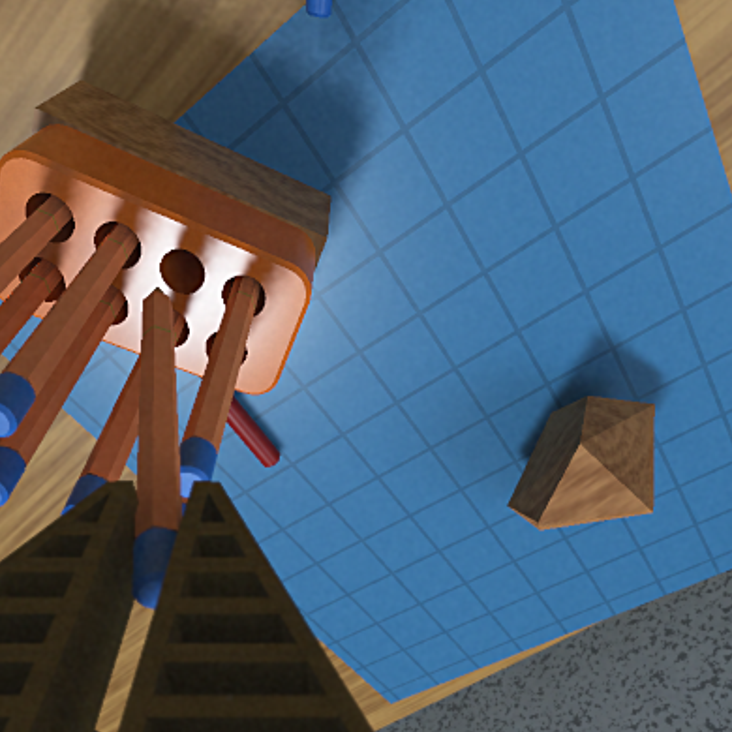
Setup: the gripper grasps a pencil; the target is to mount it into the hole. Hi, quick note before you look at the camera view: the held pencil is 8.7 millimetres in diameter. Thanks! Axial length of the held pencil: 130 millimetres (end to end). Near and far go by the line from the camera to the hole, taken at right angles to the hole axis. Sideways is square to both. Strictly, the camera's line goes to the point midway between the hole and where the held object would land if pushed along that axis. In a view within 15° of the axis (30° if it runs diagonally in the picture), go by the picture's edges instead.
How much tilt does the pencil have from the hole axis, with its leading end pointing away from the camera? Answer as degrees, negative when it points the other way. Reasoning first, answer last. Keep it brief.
Leading end at (157, 287)
50 mm back along its center line: (158, 366)
If it were straight, that would be at (114, 368)
The difference has a component of 20.9 px towards the camera
At about 3.47 px/mm, that's 20.9 / 3.47 = 6.0 mm
Its tail end leans asin(6.0 / 50) = 7° that way, so its leading end points away from the camera
So: 7

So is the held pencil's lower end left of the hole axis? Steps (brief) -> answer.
Leading end at (157, 287), hole at (182, 272)
Gap along the axis ≈ 13.4 mm
Pushed straight in, it lands at (166, 270)
Its miss has a component of 14.6 px left
Scale that way ≈ 3.48 px/mm
Offset = 14.6 / 3.48 = 4.2 mm
So: Yes
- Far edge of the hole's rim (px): (172, 290)
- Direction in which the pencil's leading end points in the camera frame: [-0.21, -0.66, 0.72]
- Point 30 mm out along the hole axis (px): (162, 312)
